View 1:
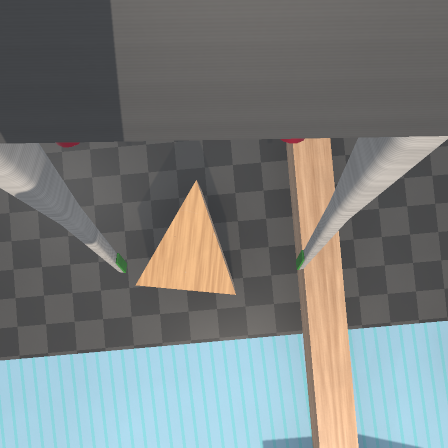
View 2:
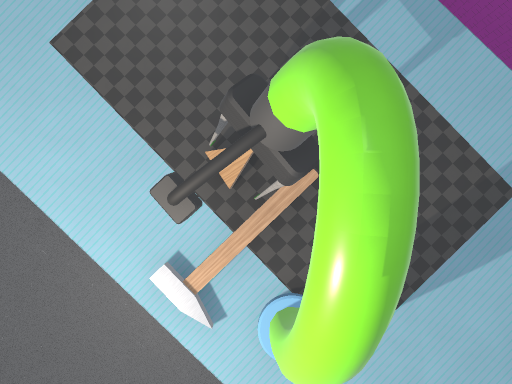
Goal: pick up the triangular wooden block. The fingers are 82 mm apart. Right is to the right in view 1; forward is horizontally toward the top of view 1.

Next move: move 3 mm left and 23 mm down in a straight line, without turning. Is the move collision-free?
Yes.
